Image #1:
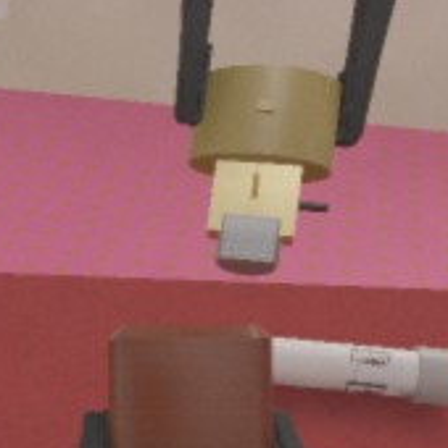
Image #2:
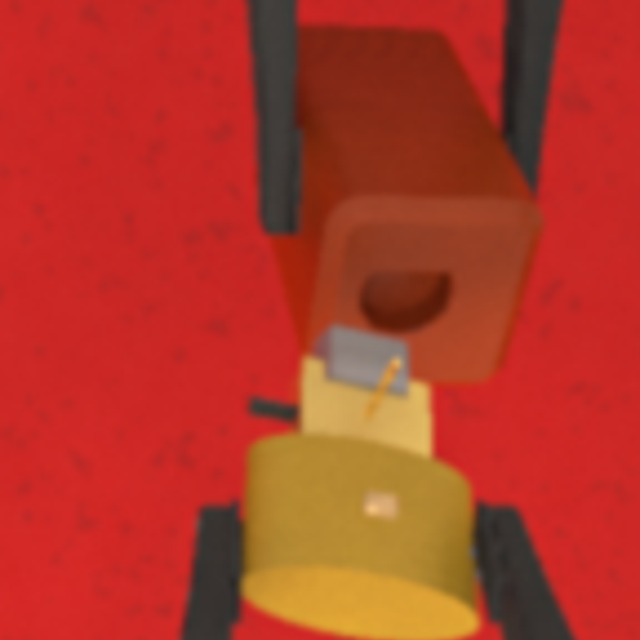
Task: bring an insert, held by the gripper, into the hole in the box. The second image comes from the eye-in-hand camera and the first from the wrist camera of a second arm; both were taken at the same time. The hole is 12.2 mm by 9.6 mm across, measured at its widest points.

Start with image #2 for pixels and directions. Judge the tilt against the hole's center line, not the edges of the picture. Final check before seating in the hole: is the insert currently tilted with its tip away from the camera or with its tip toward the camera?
It is tilted with its tip 6° toward the camera.

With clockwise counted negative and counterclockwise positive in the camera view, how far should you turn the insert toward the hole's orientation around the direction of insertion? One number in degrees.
+9°

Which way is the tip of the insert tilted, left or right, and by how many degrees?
Right, 13 degrees

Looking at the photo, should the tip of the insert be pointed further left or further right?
It should be pointed further left.

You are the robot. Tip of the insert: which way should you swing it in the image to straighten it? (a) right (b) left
b

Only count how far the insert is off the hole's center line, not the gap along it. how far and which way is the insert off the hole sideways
7.7 mm left

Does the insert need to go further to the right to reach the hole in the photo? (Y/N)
Y

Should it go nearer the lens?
No

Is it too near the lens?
Yes

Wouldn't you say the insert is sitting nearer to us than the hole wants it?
Yes
